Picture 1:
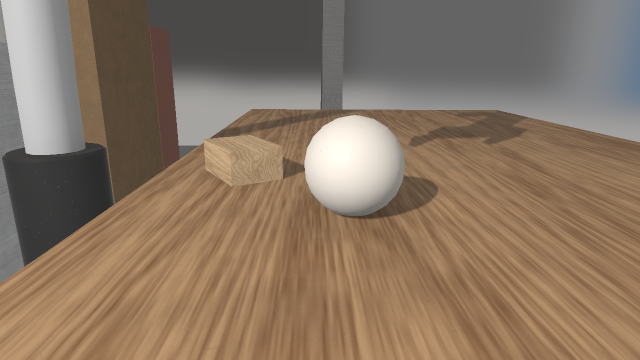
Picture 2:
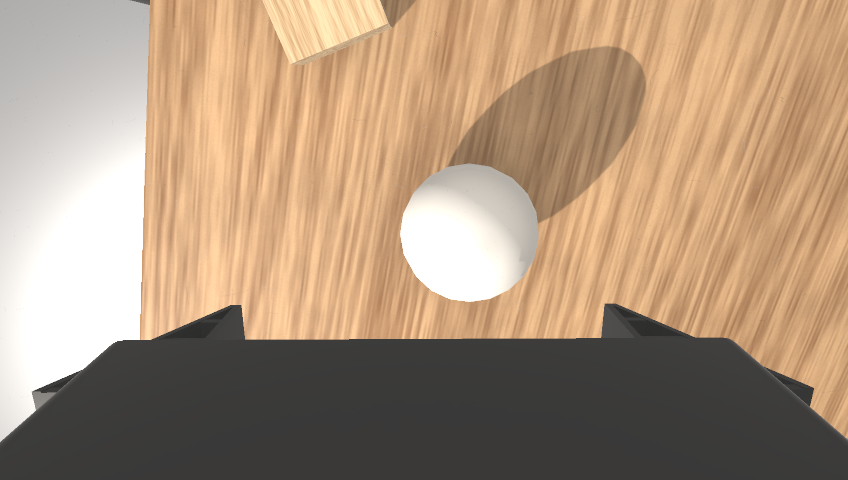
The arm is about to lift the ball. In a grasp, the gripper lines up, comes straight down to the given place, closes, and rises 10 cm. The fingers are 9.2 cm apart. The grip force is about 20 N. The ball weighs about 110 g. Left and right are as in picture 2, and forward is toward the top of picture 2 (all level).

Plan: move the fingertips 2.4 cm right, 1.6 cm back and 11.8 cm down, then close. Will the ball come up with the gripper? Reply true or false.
false
